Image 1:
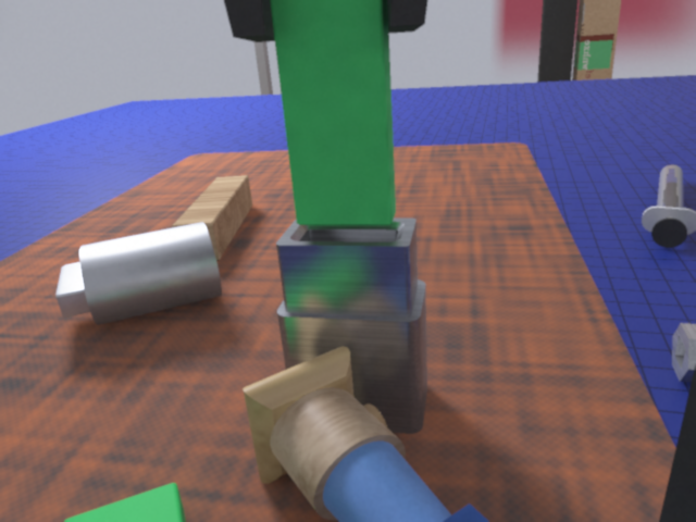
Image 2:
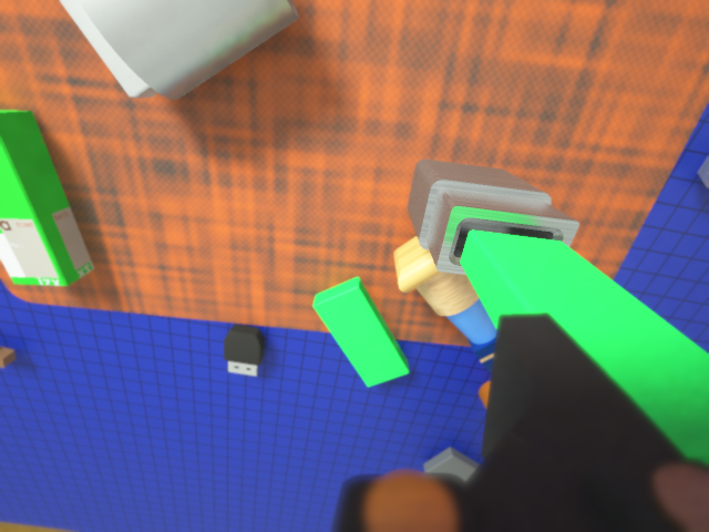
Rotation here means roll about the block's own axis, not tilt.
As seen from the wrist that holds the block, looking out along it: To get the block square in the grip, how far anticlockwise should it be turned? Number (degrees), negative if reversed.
10

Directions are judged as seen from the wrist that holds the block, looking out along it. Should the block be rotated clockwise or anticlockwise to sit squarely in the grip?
Anticlockwise

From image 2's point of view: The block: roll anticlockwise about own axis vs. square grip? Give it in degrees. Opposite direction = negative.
-10
